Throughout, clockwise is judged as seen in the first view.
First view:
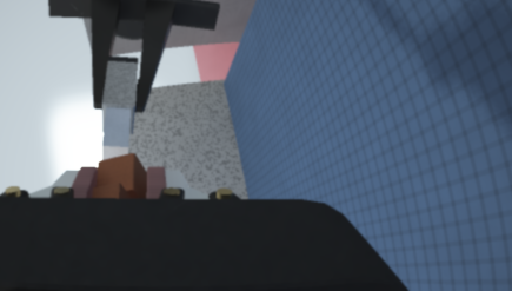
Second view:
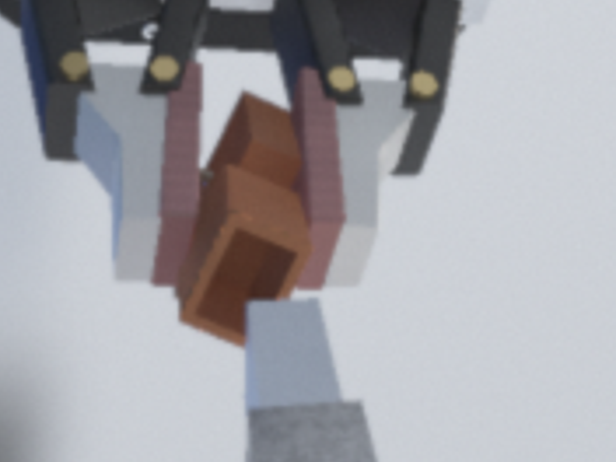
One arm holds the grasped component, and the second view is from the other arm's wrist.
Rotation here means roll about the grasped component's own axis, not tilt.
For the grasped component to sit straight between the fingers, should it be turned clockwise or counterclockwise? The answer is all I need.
Clockwise
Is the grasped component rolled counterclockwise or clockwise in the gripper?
Counterclockwise
